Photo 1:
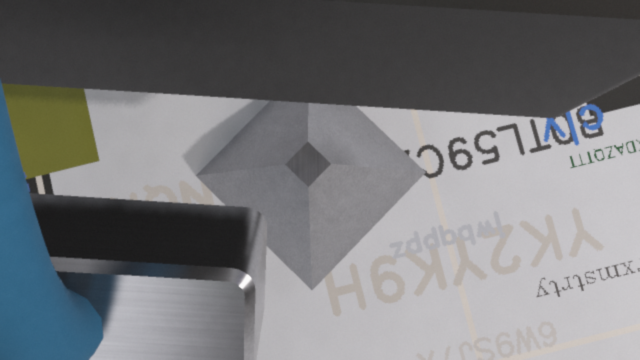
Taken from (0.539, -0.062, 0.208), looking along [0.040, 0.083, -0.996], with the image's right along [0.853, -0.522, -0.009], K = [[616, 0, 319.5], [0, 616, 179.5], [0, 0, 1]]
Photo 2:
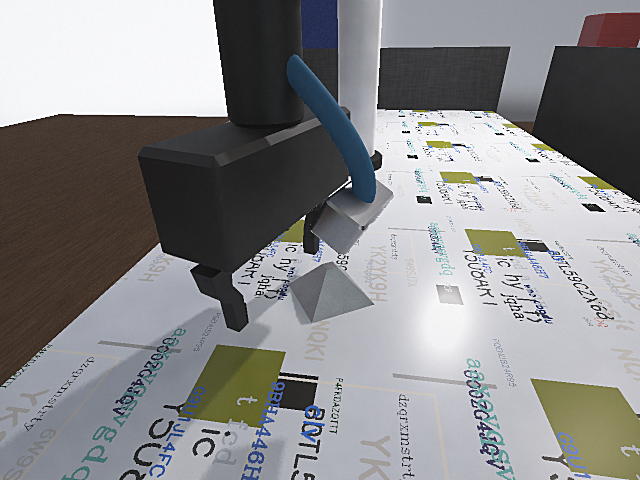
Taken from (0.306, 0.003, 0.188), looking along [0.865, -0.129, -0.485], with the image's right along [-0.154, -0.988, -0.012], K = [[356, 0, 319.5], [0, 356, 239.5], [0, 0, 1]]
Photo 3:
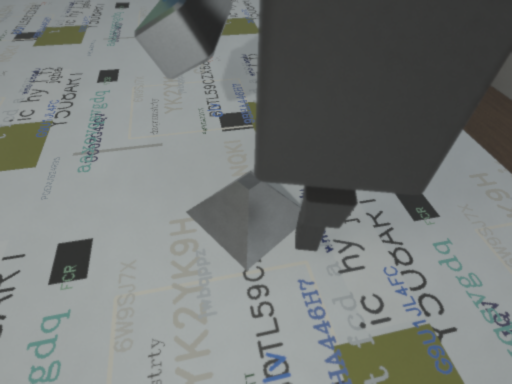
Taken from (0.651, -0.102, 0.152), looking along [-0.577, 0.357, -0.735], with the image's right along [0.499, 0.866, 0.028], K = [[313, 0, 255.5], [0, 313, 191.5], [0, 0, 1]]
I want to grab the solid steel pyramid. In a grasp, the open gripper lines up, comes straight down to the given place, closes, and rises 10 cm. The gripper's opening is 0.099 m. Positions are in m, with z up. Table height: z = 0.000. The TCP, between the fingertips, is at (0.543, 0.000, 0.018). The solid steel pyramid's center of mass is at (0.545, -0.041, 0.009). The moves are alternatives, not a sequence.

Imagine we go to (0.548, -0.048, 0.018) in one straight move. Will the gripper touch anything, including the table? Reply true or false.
false

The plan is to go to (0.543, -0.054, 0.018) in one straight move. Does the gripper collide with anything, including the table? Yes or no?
No
